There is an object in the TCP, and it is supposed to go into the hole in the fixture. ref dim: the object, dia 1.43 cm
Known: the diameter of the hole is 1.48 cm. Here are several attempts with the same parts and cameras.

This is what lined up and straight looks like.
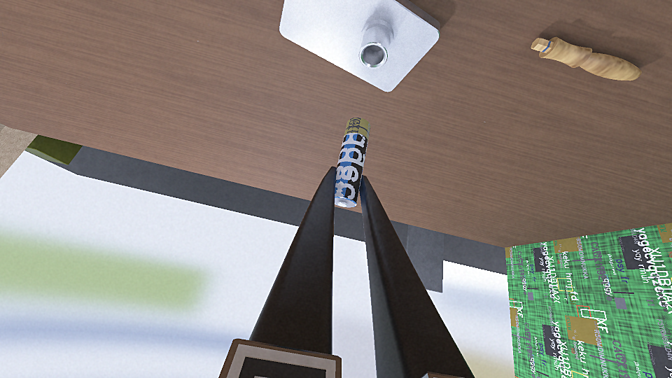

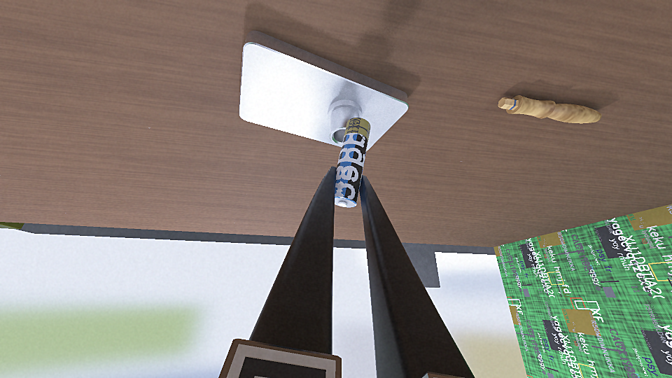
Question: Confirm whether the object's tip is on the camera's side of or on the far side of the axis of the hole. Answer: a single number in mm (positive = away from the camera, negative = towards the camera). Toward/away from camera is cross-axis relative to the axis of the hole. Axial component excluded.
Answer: -14
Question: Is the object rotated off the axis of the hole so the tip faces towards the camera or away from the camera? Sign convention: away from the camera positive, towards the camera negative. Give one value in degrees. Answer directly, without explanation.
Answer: -1
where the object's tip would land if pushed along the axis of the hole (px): (358, 122)

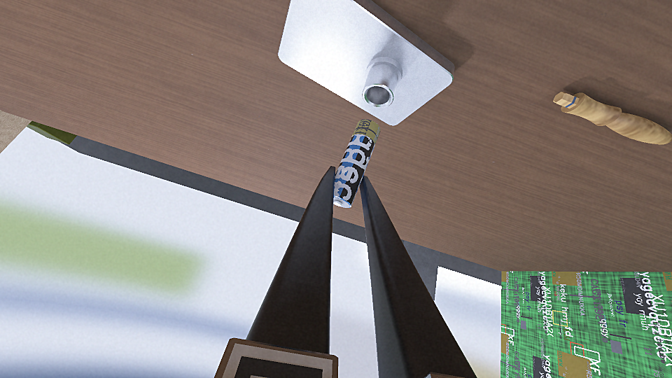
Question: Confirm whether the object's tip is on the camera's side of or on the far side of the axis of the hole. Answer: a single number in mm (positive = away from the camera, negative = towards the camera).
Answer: 0
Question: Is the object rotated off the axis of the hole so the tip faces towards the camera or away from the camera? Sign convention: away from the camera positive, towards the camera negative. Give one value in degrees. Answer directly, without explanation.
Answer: -1
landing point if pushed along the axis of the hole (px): (377, 97)

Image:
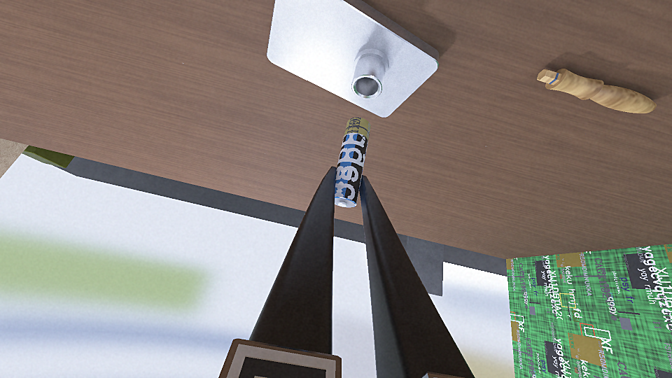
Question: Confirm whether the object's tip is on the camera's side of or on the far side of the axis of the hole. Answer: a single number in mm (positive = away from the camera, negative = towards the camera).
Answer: 0
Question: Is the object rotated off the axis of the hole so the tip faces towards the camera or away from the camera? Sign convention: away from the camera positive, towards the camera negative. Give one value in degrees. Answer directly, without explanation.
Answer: 0
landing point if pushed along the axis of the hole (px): (366, 88)

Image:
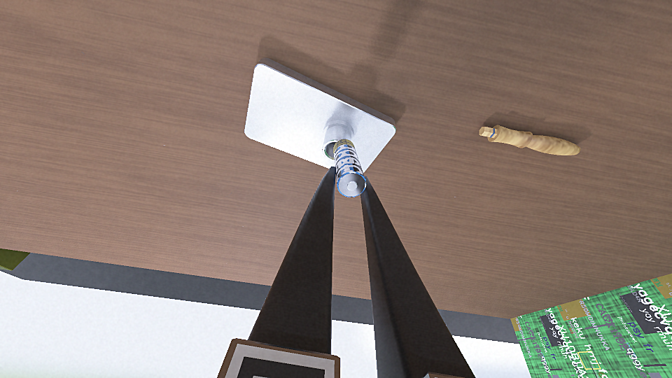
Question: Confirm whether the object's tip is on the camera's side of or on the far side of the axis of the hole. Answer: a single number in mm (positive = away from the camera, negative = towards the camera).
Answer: -8
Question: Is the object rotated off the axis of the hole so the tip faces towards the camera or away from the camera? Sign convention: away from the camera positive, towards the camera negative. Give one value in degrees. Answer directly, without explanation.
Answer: 20
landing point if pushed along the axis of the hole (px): (344, 143)

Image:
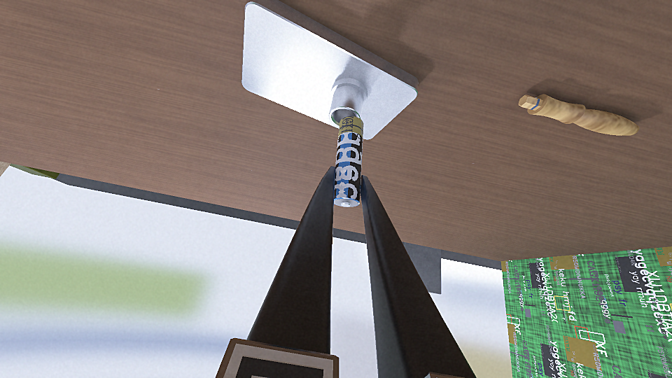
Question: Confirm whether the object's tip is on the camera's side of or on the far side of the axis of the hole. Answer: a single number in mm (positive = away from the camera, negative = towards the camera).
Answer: -4
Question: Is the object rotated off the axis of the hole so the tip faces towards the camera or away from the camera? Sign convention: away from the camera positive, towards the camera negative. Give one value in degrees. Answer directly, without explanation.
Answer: 0
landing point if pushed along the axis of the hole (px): (353, 115)
